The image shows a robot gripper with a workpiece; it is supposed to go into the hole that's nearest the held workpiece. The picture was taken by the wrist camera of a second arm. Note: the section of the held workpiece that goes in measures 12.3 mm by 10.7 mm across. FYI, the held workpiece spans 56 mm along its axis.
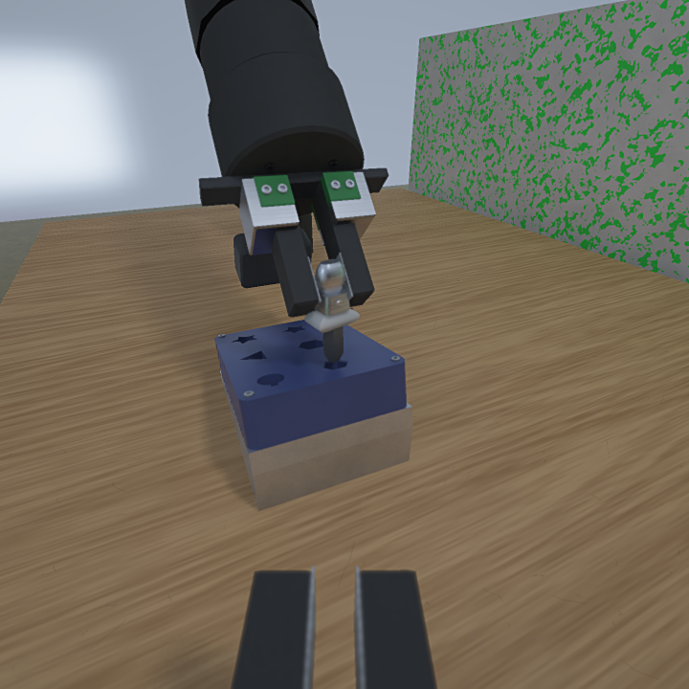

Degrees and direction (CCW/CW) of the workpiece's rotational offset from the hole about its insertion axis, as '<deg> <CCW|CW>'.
12 CCW

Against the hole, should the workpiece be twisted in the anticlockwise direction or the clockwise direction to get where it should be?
clockwise

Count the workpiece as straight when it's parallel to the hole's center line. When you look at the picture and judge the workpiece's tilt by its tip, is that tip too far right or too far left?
The tip is too far left.

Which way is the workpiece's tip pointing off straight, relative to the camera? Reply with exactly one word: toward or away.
away

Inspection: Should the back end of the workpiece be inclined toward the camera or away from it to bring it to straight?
The back end should be inclined 10° away from the camera.
